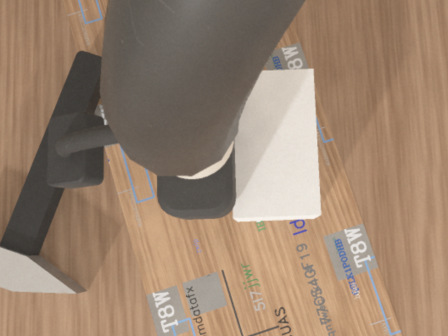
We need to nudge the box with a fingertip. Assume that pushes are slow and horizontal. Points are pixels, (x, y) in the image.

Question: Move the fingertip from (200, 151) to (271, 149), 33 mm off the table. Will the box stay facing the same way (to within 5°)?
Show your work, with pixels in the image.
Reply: In the image, it goes mostly right.
The center of mass is at (273, 149).
The push's line passes through the center of mass.
Pushing right, through the center of mass, slides it with almost no turn.
Answer: Yes.
